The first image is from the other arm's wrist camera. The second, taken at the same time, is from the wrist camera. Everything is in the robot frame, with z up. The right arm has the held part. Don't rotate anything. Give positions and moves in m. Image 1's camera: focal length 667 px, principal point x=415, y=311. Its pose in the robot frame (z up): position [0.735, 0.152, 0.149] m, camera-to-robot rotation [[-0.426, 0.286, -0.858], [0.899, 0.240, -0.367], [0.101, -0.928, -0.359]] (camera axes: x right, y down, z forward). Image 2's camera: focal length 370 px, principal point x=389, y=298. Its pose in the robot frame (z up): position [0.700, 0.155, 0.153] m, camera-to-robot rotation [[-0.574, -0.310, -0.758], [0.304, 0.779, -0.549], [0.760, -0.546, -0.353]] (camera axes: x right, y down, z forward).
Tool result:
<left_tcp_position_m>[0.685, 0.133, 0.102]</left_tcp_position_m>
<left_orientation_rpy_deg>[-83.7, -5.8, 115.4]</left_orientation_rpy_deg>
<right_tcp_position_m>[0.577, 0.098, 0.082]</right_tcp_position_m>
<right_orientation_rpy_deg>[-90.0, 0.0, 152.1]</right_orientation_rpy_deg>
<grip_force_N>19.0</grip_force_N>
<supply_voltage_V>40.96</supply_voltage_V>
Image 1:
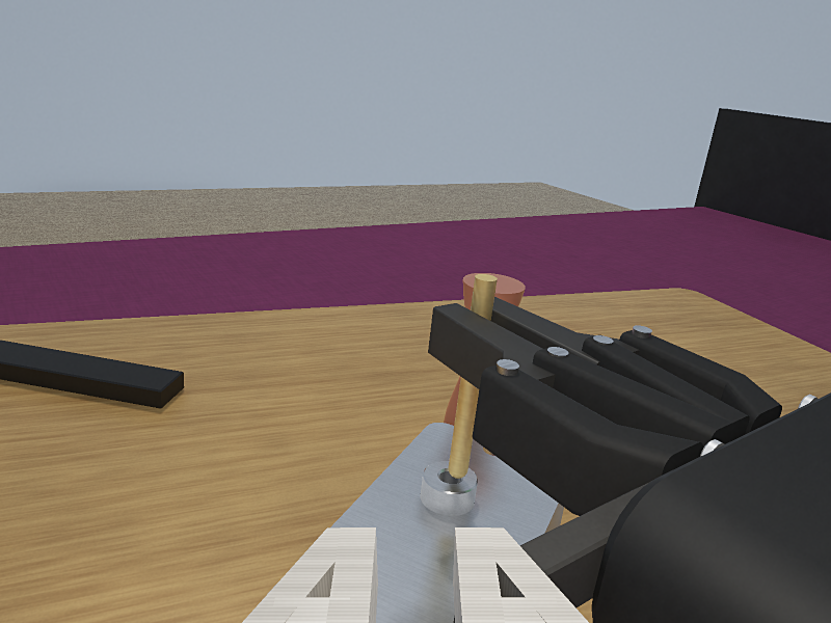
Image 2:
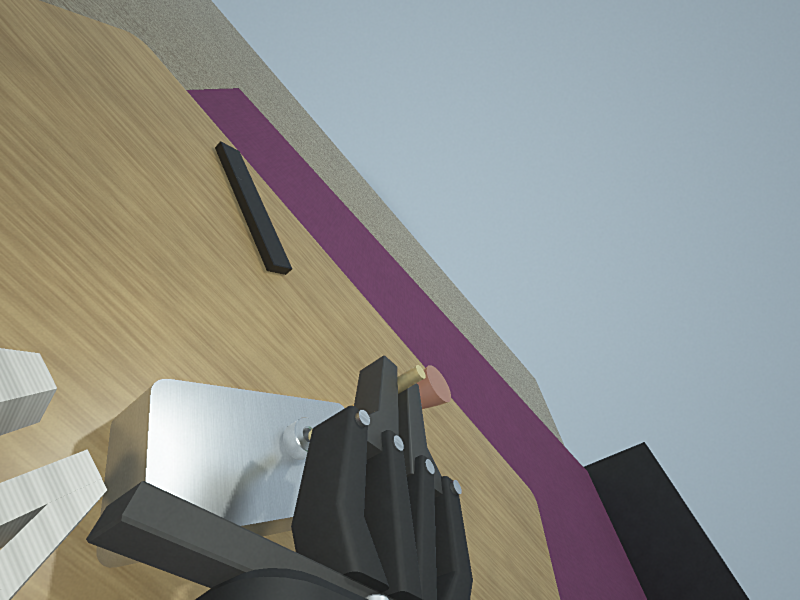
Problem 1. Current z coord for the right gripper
0.082 m
